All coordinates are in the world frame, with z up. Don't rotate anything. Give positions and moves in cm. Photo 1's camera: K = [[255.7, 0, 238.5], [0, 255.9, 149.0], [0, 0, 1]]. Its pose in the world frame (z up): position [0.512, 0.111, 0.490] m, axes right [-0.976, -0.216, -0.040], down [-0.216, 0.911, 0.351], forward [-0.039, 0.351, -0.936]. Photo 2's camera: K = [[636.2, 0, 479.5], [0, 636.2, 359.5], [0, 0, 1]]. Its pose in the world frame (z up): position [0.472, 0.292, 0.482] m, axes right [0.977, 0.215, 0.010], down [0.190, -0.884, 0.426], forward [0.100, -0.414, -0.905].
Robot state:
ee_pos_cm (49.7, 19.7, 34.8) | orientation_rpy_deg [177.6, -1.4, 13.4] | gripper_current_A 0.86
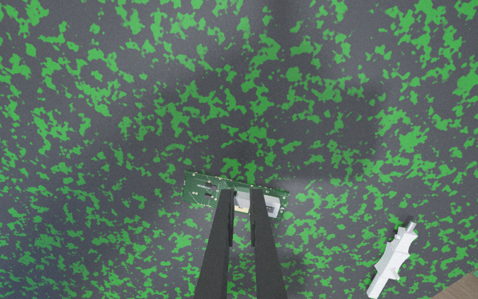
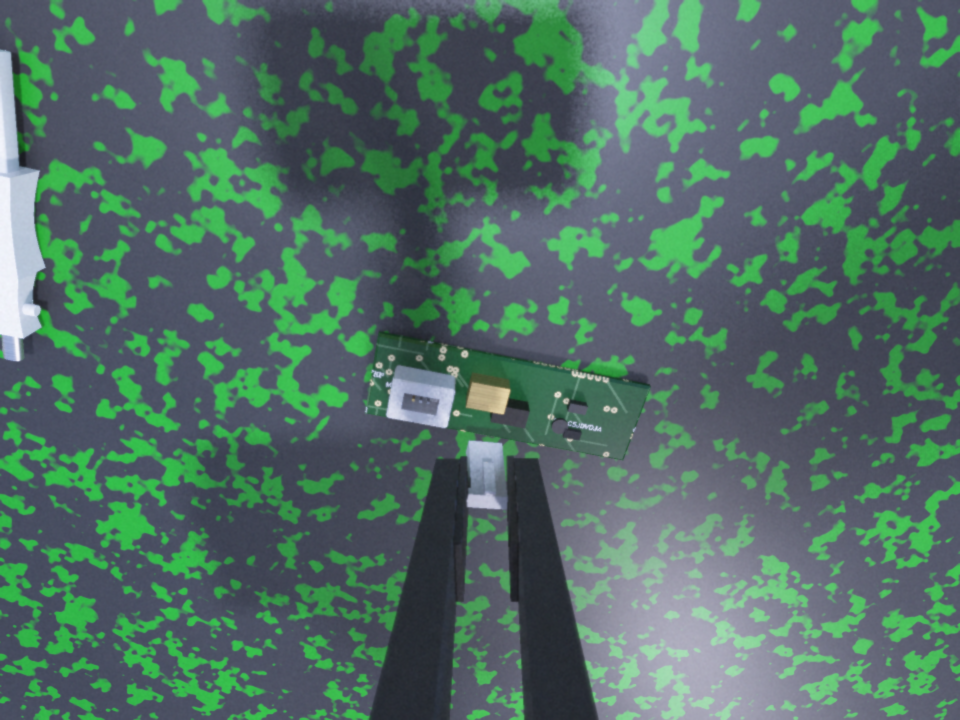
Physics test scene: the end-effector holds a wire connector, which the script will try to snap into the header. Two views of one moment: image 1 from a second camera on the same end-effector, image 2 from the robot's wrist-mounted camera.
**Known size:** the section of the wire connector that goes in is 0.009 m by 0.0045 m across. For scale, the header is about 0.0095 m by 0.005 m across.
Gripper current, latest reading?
0.86 A
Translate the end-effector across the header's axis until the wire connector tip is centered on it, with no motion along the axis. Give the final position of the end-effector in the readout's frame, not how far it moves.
(47.8, 20.5, 34.8)
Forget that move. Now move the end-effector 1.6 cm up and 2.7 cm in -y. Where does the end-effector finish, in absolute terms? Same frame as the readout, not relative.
(49.7, 17.0, 36.4)
